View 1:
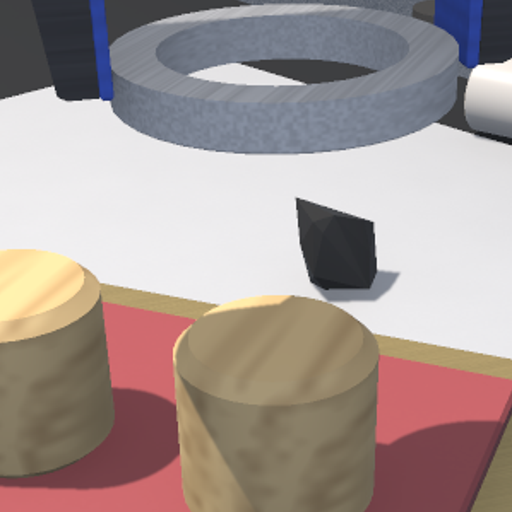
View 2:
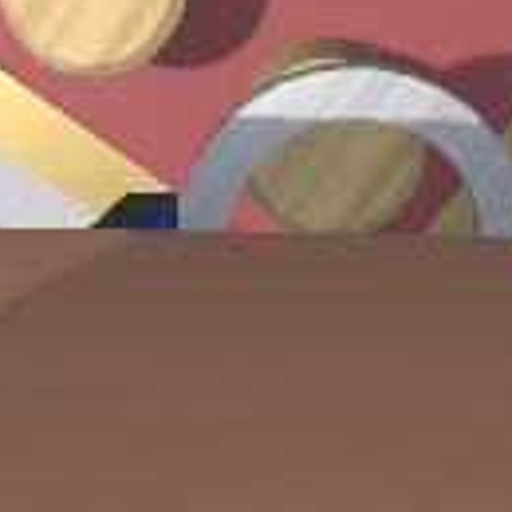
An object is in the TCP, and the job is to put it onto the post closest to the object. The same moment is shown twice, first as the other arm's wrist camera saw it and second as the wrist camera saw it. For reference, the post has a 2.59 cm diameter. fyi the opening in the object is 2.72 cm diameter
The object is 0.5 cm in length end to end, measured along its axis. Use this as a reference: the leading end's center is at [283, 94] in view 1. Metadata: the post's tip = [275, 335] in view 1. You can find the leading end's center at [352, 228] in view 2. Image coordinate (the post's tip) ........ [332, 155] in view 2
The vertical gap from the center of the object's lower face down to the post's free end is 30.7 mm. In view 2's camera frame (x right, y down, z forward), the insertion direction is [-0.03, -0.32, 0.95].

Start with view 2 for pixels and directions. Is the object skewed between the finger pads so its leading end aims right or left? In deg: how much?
Hard to tell from this view: probably between 58.0° left and 9.0° right. A closer look or another angle would help.
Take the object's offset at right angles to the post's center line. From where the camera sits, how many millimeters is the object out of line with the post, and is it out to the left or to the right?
1 mm, to the right
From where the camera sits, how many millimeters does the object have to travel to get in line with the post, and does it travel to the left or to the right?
1 mm, to the left
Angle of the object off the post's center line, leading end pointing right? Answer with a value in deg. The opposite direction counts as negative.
0.4
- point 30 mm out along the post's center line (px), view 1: [271, 99]
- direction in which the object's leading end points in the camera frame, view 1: [0.02, 0.84, 0.54]
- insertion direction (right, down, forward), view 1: [0.01, 0.84, 0.54]
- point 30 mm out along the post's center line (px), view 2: [341, 222]
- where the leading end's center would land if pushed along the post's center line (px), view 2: [341, 158]
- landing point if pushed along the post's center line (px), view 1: [286, 336]
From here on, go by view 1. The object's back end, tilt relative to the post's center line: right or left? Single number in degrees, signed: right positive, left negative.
-0.4
